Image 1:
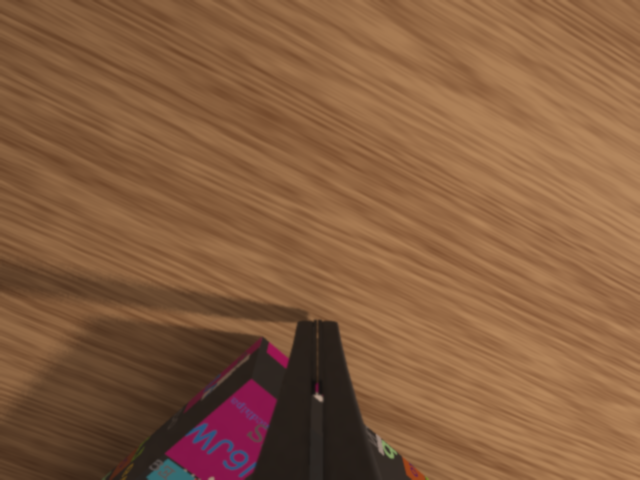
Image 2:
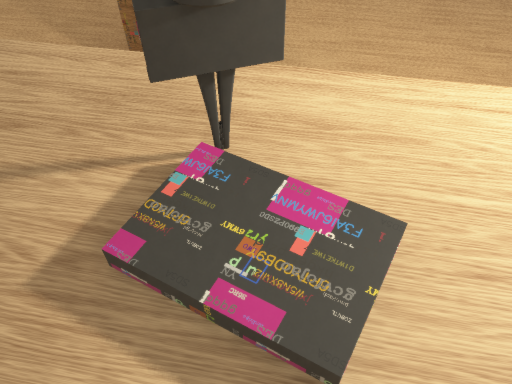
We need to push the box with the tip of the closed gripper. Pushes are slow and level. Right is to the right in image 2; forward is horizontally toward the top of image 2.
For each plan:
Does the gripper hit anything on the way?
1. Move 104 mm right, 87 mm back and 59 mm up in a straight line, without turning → No.
